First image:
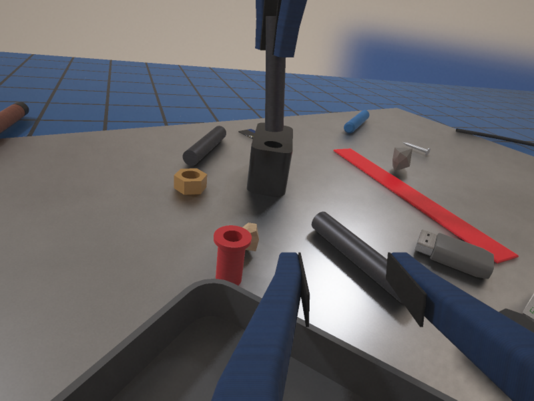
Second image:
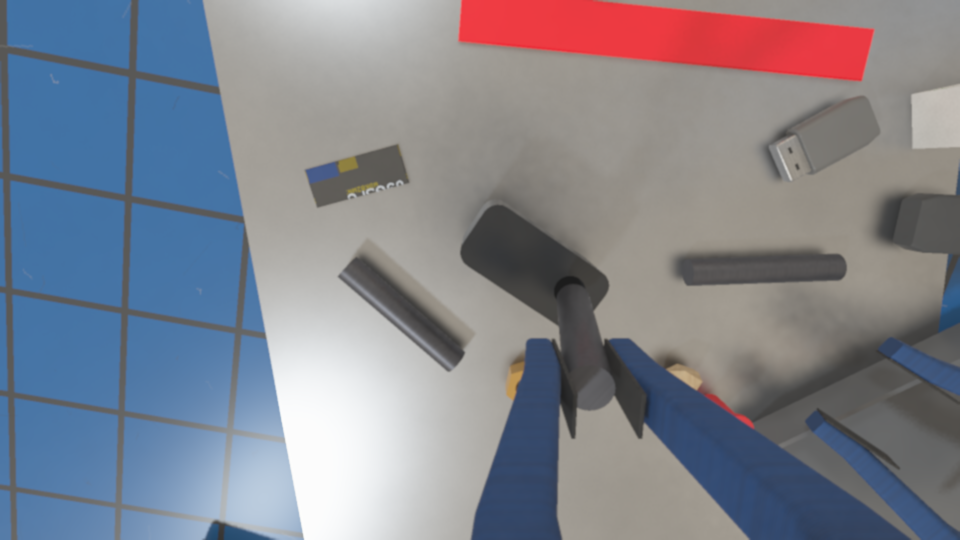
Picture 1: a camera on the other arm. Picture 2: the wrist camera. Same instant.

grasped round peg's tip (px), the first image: (274, 129)
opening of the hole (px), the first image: (273, 144)
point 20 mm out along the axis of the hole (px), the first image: (277, 116)
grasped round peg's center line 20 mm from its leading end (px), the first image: (274, 99)
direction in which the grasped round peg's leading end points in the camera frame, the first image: [-0.02, 0.91, 0.42]
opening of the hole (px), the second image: (569, 291)
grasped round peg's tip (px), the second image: (573, 299)
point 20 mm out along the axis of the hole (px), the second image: (579, 305)
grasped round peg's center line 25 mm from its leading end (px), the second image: (577, 323)
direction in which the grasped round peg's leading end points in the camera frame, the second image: [0.13, -0.26, 0.96]
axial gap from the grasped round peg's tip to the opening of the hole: 10.5 mm
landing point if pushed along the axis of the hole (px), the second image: (568, 292)
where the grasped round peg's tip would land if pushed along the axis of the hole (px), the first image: (272, 144)

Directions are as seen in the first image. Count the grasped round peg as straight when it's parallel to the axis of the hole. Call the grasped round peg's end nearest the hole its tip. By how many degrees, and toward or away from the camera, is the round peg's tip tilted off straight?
4 degrees, toward the camera.

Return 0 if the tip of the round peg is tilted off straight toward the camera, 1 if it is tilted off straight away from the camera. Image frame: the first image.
0

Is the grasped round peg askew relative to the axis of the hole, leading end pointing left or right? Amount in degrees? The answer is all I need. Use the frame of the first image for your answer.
7° right

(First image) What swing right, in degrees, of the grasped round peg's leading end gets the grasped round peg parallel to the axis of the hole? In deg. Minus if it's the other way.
-7

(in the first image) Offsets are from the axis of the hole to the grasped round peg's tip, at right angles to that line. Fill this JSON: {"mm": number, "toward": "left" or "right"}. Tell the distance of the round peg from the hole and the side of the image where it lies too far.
{"mm": 0.9, "toward": "left"}

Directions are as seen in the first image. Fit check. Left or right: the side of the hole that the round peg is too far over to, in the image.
Left

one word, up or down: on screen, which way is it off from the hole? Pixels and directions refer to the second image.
down

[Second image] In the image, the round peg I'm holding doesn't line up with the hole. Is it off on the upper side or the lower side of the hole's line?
lower
